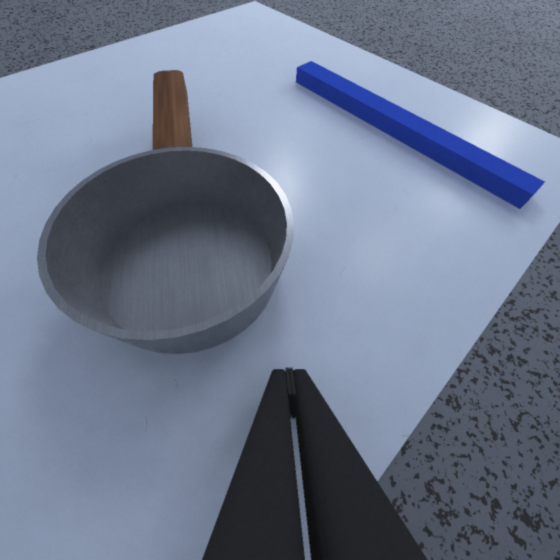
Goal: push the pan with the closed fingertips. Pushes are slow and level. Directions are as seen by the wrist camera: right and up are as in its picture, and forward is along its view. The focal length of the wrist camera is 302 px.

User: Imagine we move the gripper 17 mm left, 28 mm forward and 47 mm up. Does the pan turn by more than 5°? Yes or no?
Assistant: Yes

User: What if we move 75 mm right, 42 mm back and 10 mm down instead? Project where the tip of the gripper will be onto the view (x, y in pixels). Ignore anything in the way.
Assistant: (511, 446)

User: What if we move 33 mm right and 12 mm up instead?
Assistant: (357, 353)

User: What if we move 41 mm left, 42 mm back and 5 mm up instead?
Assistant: (170, 404)
